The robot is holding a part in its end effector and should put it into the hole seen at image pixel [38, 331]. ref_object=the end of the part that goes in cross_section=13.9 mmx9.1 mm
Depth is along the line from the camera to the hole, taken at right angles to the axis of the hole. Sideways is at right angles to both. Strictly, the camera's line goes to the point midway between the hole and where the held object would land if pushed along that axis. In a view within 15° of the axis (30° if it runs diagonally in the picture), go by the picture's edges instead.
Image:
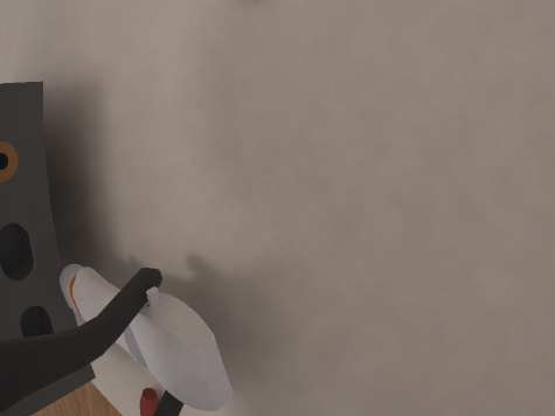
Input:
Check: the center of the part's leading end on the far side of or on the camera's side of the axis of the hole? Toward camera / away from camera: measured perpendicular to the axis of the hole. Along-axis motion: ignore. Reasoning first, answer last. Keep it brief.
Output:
Tip at [75, 287], hole at [38, 331]
Gap along the axis ≈ 0.1 mm
Pushed straight in, it lands at [75, 286]
Its miss has a component of 2.9 px away from the camera
Scale that way ≈ 3.21 px/mm
Offset = 2.9 / 3.21 = 0.9 mm
Answer: far side

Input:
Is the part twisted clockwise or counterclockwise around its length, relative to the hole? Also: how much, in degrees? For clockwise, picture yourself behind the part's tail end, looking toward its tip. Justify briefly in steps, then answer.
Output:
Across its tip, its midline runs from [63, 294] to [87, 280]
Matched to the hole, that would run from [62, 292] to [88, 281]
So it's rolled about 8° counterclockwise
Answer: 8 degrees counterclockwise

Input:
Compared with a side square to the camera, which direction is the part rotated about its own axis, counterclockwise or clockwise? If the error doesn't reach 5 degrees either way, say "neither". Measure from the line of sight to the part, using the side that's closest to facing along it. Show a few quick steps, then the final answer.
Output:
Across its tip, its midline runs from [63, 294] to [87, 280]
Square to the camera, that would run from [68, 300] to [83, 274]
So it's rolled about 31° clockwise
Answer: clockwise

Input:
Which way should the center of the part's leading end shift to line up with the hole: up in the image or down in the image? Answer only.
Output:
down

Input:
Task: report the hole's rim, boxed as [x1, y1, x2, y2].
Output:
[20, 306, 56, 354]

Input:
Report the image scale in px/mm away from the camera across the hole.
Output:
3.3

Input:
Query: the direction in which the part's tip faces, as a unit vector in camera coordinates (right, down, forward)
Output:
[-0.93, -0.11, 0.35]

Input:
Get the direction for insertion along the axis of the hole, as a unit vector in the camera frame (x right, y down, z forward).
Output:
[-0.93, -0.11, 0.35]

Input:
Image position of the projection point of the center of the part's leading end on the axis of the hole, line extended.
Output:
[38, 331]

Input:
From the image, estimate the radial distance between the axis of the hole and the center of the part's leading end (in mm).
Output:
16.8
